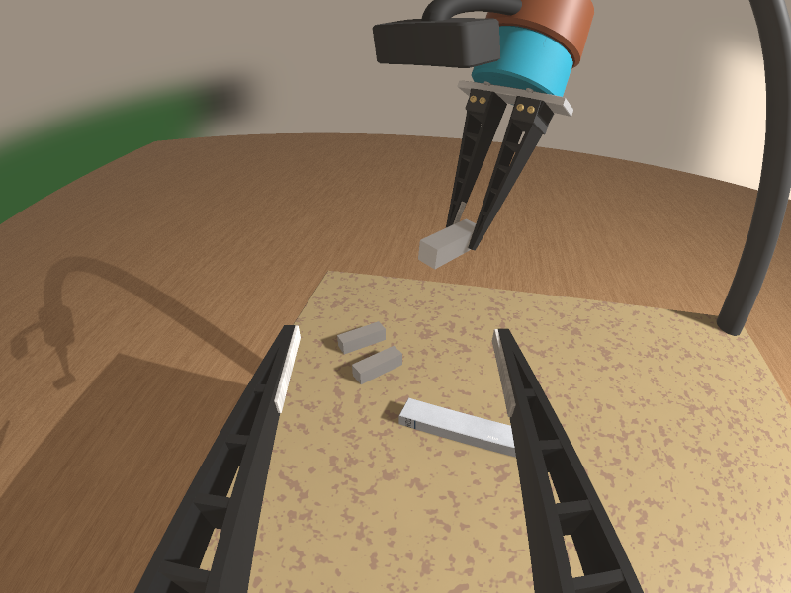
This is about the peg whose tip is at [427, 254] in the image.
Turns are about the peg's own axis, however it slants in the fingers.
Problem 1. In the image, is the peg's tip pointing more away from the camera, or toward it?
Toward
